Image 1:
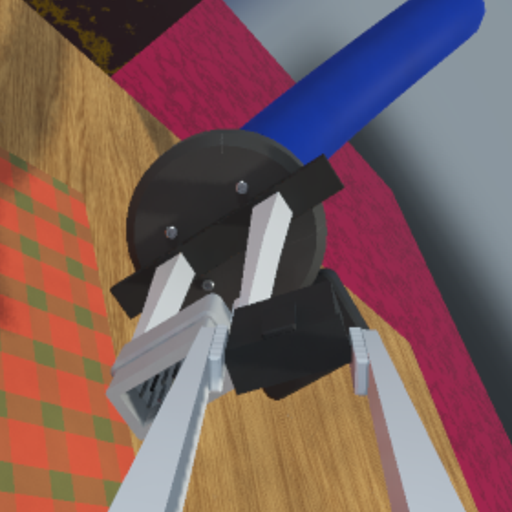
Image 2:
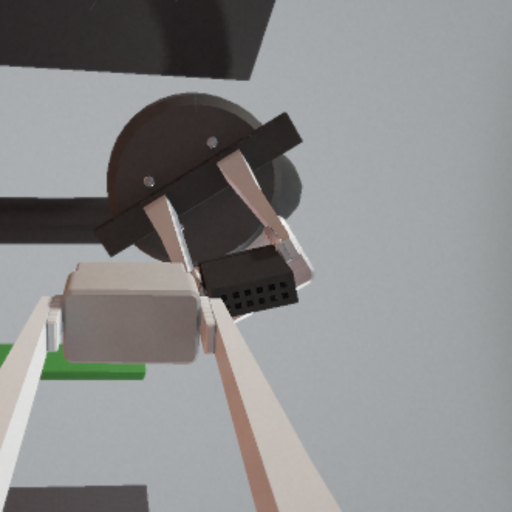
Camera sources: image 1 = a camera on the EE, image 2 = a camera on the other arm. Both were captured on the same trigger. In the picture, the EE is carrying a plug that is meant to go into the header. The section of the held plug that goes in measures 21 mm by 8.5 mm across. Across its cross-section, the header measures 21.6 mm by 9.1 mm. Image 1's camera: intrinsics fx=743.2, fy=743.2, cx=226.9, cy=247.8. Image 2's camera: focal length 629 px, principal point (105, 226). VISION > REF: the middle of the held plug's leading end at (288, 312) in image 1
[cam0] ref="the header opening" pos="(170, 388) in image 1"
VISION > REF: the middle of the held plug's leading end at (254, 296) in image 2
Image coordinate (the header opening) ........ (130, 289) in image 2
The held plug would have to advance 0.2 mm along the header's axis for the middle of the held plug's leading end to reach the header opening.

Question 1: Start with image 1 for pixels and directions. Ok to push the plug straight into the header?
Not yet. Roll the plug 14° anticlockwise, as seen from its rear end. Move the plug 21.4 mm to the left and 23.1 mm away from the viewer. Then push it straight in.

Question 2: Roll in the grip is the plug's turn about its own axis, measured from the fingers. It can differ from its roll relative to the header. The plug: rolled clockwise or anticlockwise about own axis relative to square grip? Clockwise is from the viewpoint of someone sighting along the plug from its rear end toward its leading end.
Anticlockwise

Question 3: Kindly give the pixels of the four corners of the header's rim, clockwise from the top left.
(119, 395), (200, 348), (223, 381), (142, 427)

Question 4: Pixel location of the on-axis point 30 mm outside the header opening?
(145, 462)

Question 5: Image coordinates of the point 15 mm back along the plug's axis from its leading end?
(287, 339)

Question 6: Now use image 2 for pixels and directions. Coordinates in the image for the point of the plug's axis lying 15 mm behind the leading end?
(243, 276)

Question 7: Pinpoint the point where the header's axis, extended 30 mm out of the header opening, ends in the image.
(129, 253)

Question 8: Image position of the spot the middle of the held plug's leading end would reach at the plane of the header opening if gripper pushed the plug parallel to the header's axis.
(254, 297)

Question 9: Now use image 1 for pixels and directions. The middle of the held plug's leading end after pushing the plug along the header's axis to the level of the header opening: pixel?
(288, 311)

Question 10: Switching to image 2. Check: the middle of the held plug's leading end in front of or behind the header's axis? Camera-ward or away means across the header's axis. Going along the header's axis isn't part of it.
Behind

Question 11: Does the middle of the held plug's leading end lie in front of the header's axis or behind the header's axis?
Behind
